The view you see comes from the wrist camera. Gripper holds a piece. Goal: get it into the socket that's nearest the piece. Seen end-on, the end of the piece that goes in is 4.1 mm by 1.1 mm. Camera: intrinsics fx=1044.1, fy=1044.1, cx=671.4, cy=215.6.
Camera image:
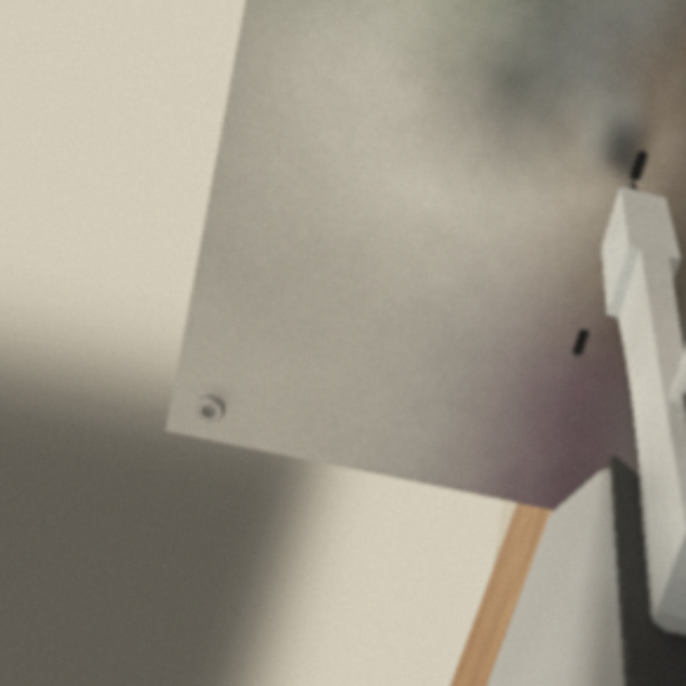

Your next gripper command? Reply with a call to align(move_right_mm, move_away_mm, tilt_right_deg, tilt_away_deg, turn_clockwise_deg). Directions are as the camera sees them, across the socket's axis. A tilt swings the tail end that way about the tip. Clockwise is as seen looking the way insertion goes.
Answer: align(2.0, -1.9, 0, 0, 1)

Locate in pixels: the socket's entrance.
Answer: [639, 166]

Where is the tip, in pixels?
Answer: [629, 195]

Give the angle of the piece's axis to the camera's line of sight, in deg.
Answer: 21°

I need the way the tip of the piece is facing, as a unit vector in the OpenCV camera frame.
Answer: [-0.09, -0.37, 0.92]

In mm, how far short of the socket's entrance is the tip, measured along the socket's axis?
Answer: 5.4 mm

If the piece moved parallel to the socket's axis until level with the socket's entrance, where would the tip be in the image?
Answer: [627, 181]
